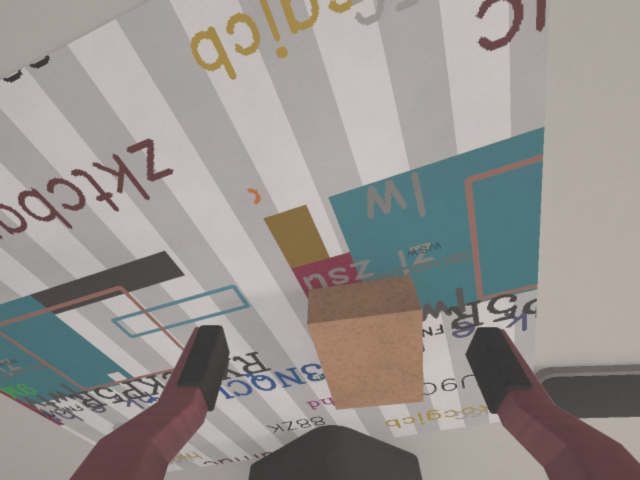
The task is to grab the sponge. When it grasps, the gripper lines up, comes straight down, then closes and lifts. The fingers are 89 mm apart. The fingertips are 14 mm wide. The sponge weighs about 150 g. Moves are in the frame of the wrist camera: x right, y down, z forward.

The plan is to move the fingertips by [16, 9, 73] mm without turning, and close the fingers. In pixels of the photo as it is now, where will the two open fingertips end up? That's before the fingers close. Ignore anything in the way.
[289, 315] and [437, 316]

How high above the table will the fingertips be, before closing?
21 mm

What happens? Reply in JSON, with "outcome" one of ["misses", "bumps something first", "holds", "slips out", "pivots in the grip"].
{"outcome": "holds"}

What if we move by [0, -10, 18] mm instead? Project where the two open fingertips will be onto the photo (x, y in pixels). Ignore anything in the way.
[239, 302] and [450, 304]

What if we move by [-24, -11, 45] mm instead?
[205, 290] and [380, 291]
